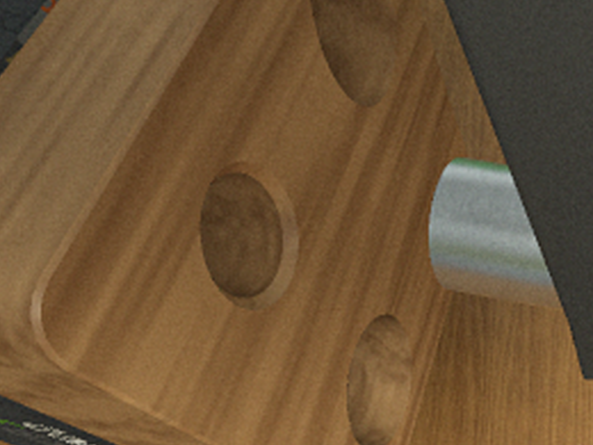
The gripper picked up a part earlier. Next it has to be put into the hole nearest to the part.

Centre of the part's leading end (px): (458, 225)
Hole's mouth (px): (254, 237)
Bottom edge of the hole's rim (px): (257, 299)
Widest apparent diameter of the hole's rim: 126 px
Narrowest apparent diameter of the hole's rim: 82 px
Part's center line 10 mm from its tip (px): (515, 235)
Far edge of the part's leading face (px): (481, 229)
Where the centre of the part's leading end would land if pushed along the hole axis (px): (241, 205)
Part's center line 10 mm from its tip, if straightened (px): (516, 230)
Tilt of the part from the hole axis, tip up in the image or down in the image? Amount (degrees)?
4° up
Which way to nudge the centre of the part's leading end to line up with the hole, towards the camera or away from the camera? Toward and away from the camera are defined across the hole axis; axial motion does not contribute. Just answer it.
Away
